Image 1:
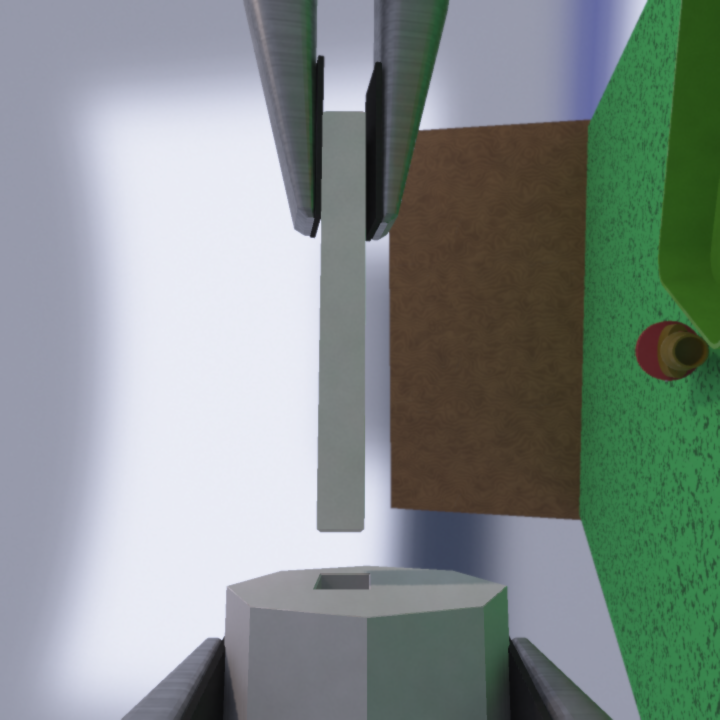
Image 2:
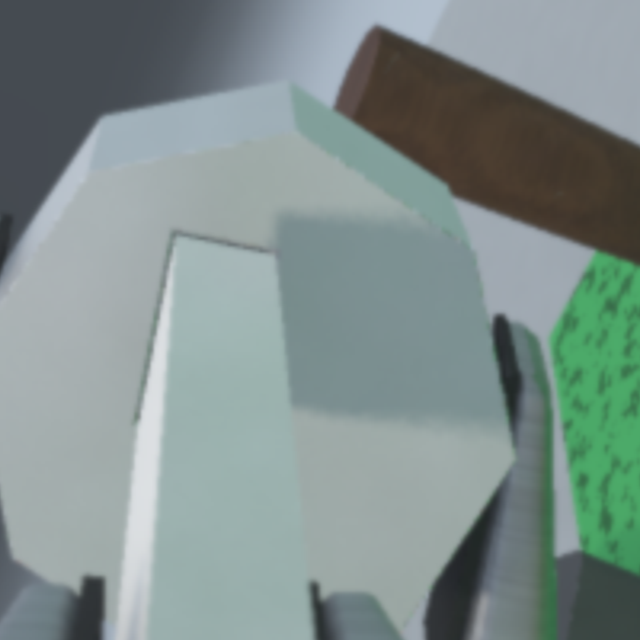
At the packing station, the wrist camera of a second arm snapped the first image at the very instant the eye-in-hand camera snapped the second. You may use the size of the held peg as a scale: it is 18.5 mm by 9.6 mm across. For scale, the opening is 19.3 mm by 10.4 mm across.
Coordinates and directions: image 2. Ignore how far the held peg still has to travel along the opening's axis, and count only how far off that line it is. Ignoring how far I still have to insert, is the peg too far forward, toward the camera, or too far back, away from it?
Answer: It's too far forward.
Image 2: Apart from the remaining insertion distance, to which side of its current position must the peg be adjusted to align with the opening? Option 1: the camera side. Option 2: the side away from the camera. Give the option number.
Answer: 2
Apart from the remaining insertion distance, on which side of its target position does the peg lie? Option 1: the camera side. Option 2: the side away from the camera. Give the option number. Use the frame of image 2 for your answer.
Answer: 1
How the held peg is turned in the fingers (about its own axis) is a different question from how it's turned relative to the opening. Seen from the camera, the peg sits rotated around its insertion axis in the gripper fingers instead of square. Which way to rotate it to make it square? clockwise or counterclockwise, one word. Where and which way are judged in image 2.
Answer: counterclockwise
